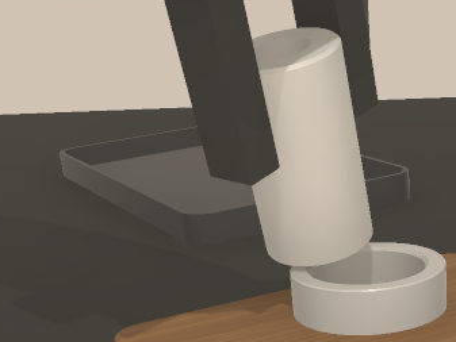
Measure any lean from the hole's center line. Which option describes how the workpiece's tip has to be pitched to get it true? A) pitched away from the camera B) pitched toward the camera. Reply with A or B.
B

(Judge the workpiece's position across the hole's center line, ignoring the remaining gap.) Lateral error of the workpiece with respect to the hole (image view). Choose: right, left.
Left

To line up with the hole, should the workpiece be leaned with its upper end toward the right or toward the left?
Its upper end should be leaned toward the right.

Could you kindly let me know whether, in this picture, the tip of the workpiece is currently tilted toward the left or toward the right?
The tip is tilted toward the right.

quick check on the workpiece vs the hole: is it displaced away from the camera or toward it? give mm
away from the camera, 11 mm

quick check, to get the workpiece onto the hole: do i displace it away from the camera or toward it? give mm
toward the camera, 11 mm

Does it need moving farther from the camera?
No.
